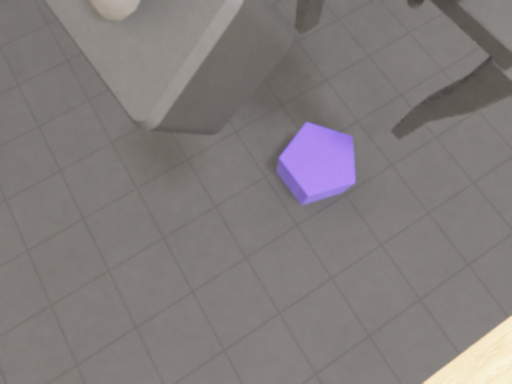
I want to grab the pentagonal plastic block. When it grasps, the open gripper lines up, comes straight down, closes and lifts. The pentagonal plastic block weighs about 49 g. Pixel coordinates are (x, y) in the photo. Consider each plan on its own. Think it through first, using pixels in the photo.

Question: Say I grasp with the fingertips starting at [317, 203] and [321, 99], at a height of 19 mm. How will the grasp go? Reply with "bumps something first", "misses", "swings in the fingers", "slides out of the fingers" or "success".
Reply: Way in: clear.
The fingers overlap it by 11 mm from their tips.
Width at the pads: 49 mm
Once gripped, the pads press on it about 20° from head-on.
Weight: about 49 g
Center of mass: [315, 165], 1 mm horizontally from the middle of where it's gripped
The pads can hold that.
Answer: success

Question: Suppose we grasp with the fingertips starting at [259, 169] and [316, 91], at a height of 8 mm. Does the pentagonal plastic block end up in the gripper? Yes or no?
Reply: Way in: clear.
Between the pads: nothing. They close 3 mm to the side of it.
Answer: No

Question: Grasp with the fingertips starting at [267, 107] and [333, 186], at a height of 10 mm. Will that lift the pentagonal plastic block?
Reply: Way in: a finger hits the pentagonal plastic block at [349, 173].
Answer: No.

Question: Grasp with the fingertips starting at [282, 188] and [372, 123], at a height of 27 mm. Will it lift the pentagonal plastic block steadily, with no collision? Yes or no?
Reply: Way in: clear.
The fingers overlap it by 3 mm from their tips.
Width at the pads: 49 mm
Once gripped, the pads press on it head-on.
Weight: about 49 g
Center of mass: [315, 165], 2 mm horizontally from the middle of where it's gripped
The pads can hold that.
Answer: Yes

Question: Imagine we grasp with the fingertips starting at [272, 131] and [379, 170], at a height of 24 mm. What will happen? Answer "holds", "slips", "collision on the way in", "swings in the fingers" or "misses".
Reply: Way in: clear.
The fingers overlap it by 6 mm from their tips.
Width at the pads: 44 mm
Once gripped, the pads press on it about 20° from head-on.
Weight: about 49 g
Center of mass: [315, 165], 9 mm horizontally from the middle of where it's gripped
The pads can hold that.
Answer: holds

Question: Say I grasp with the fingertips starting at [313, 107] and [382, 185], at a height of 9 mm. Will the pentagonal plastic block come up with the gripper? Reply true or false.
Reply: Way in: clear.
The fingers overlap it by 21 mm from their tips.
They meet a corner or a slope.
That's too steep for friction to hold.
Answer: false

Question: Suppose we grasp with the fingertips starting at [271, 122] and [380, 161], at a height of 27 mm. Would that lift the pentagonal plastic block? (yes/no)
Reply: Way in: clear.
The fingers overlap it by 4 mm from their tips.
Width at the pads: 40 mm
Once gripped, the pads press on it about 20° from head-on.
Weight: about 49 g
Center of mass: [315, 165], 14 mm horizontally from the middle of where it's gripped
The pads can hold that.
Answer: yes

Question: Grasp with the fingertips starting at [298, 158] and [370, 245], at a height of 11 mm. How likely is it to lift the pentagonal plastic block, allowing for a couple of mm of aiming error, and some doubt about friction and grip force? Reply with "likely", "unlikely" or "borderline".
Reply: Way in: a finger hits the pentagonal plastic block at [294, 154].
Answer: unlikely
